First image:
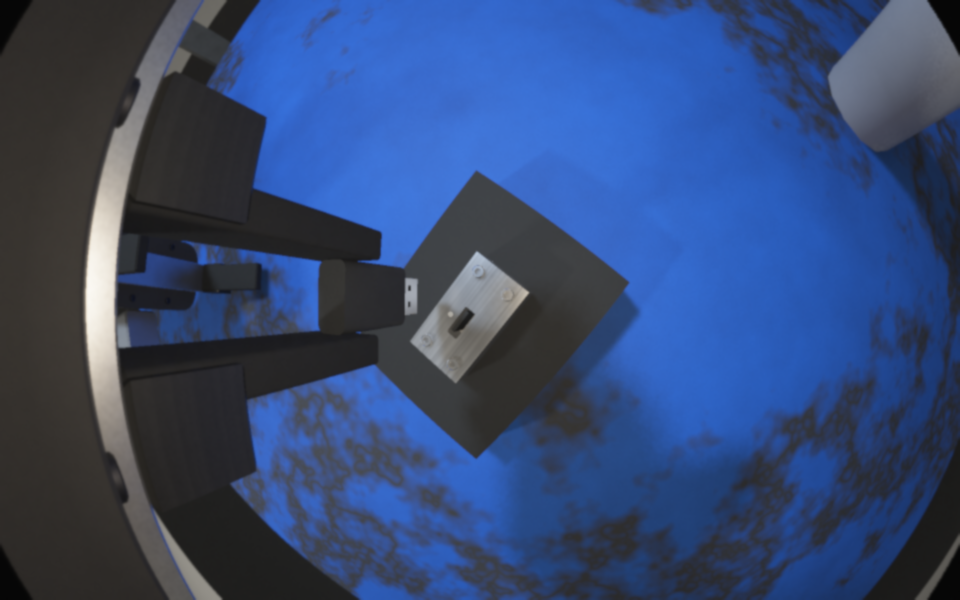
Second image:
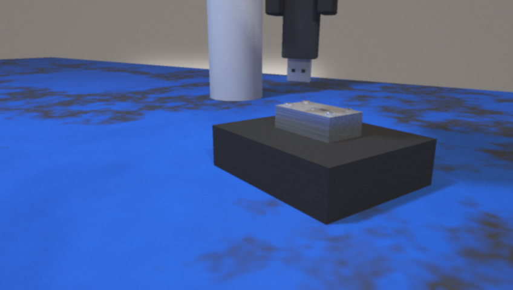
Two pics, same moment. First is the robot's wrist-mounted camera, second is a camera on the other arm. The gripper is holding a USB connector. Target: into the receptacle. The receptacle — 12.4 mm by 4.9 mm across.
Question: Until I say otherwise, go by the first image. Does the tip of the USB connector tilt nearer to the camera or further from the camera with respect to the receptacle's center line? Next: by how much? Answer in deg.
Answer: 1° nearer
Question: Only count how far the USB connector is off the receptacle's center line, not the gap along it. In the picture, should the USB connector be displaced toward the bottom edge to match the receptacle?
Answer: Yes
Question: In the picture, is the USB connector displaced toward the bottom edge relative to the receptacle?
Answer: No
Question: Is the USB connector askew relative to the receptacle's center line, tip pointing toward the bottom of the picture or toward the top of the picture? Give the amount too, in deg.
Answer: 1° up
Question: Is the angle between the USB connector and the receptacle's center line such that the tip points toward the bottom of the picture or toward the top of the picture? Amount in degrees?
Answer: 1° up
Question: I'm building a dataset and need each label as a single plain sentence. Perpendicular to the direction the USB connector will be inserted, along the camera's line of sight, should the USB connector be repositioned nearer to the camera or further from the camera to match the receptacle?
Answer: It should be repositioned nearer to the camera.
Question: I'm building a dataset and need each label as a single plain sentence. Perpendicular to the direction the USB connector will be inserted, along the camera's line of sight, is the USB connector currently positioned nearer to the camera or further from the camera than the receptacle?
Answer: It is positioned further from the camera.
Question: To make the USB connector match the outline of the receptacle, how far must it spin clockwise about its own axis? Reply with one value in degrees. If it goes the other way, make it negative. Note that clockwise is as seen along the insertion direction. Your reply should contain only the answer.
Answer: 37
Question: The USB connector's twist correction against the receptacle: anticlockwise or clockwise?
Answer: The twist correction is clockwise.
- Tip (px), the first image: [411, 295]
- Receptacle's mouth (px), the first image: [460, 323]
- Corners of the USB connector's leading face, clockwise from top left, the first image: [406, 278], [417, 278], [417, 313], [405, 313]
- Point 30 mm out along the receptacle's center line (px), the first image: [428, 328]
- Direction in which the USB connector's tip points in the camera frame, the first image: [0.29, -0.02, 0.96]
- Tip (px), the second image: [298, 81]
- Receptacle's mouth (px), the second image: [319, 109]
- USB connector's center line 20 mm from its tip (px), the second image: [300, 42]
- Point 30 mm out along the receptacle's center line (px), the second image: [321, 54]
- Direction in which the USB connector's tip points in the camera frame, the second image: [-0.01, 0.95, 0.30]
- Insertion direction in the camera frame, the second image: [0.00, 0.96, 0.27]
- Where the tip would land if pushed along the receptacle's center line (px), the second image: [297, 112]
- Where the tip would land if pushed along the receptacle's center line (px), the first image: [431, 296]
